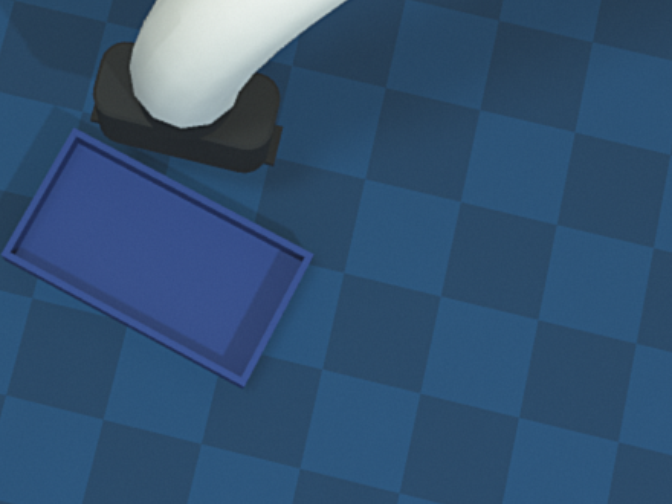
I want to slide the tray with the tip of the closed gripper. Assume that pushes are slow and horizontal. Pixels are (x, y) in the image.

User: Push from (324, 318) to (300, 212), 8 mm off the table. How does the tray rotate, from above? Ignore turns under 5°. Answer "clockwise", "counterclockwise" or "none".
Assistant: counterclockwise

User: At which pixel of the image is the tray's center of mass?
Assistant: (157, 258)

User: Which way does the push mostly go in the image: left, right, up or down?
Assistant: up
